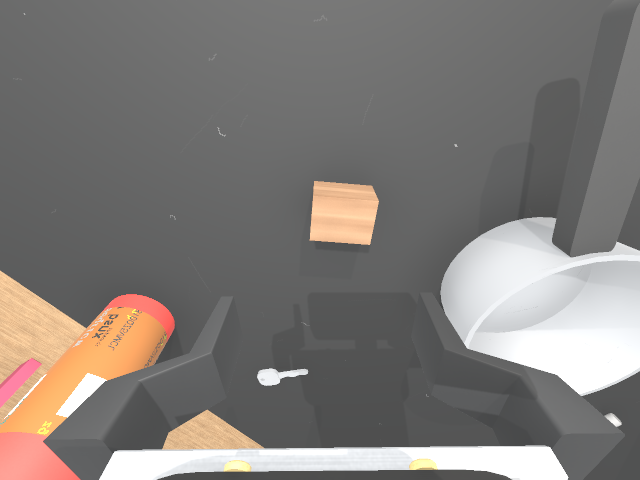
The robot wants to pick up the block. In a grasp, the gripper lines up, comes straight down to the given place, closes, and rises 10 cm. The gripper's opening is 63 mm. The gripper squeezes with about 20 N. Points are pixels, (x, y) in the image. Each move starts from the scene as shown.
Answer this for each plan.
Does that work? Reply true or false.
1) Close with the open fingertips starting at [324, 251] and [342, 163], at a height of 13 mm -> true
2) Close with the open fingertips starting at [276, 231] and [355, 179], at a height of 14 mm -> false
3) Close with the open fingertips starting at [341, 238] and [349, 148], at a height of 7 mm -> true
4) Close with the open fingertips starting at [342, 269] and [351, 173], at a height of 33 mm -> false
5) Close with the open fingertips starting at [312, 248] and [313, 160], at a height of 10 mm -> true
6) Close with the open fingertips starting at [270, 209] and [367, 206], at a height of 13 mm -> false
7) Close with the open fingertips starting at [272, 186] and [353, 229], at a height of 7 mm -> false
